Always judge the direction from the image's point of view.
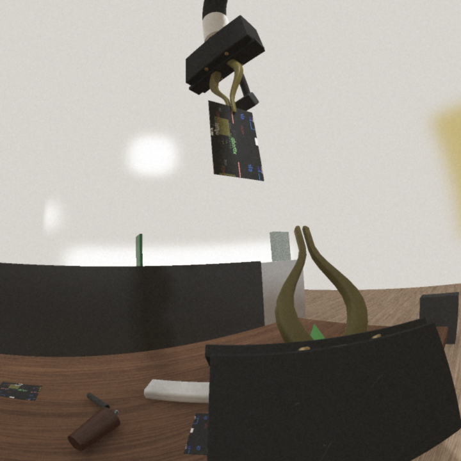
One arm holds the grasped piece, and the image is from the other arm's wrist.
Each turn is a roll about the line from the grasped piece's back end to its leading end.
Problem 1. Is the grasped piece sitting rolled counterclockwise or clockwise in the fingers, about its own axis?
Counterclockwise
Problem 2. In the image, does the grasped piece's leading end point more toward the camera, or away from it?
Toward
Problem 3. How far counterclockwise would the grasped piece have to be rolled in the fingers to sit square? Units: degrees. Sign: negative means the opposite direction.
-19.2
